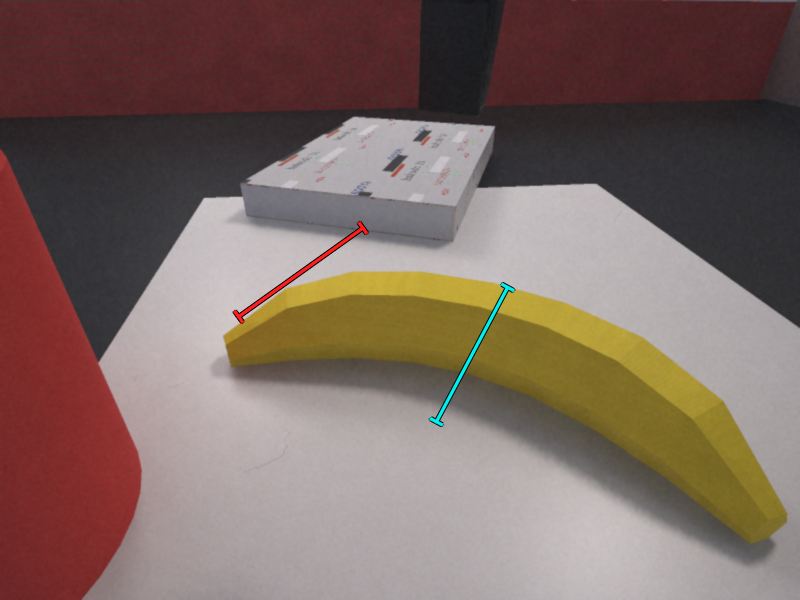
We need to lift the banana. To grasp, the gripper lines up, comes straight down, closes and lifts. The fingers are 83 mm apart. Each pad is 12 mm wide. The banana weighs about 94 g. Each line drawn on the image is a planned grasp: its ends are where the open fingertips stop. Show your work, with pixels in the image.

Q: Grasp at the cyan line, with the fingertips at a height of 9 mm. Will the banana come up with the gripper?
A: Open fingertips: (436, 421) and (507, 287)
Way in: clear.
The fingers overlap it by 20 mm from their tips.
Width at the pads: 33 mm
Once gripped, the pads press on it head-on.
Weight: about 94 g
Center of mass: (474, 346), 9 mm horizontally from the middle of where it's gripped
The pads can hold that.
Answer: Yes.
